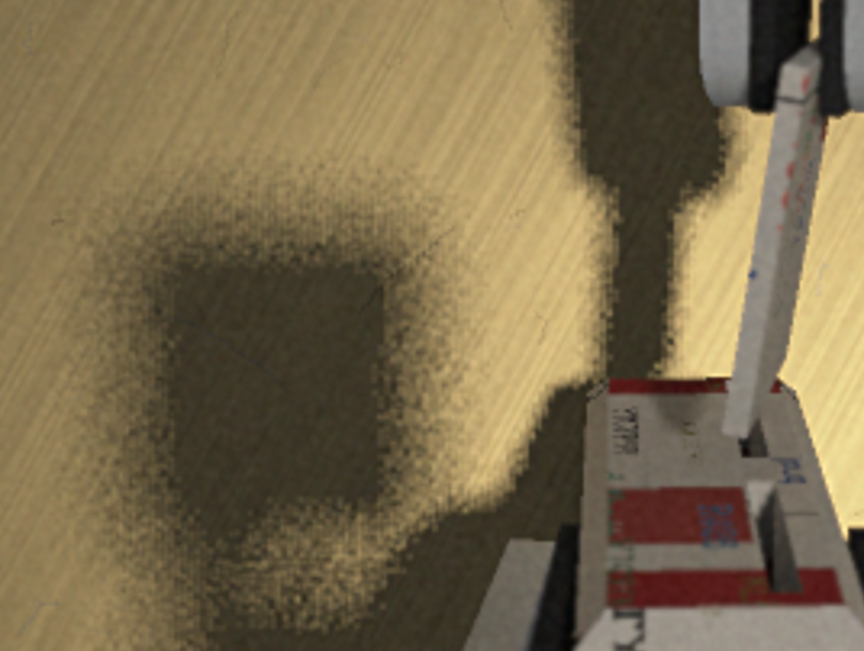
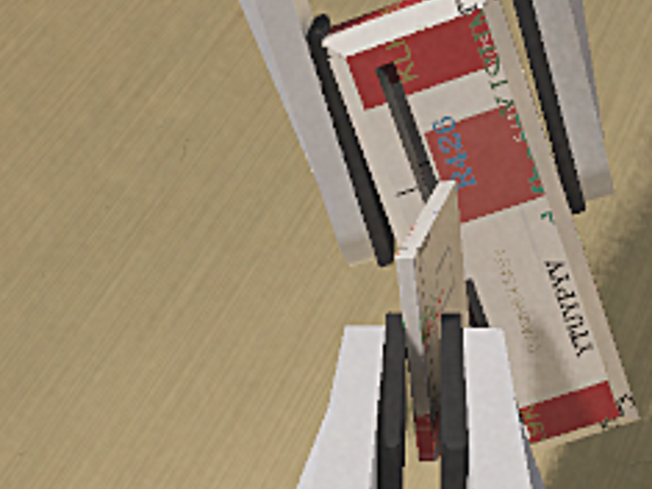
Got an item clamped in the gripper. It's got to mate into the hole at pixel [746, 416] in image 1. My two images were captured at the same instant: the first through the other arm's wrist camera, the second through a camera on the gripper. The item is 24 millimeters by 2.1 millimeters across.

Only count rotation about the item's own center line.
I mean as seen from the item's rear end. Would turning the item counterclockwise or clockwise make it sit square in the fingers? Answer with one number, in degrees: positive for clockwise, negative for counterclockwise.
7
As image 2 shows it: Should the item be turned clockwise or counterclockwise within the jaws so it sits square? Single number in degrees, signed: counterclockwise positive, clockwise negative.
-7
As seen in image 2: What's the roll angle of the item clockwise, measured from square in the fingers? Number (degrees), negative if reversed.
-7
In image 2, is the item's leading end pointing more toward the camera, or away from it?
away
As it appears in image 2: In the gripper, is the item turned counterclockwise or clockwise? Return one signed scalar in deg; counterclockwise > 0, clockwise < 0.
7
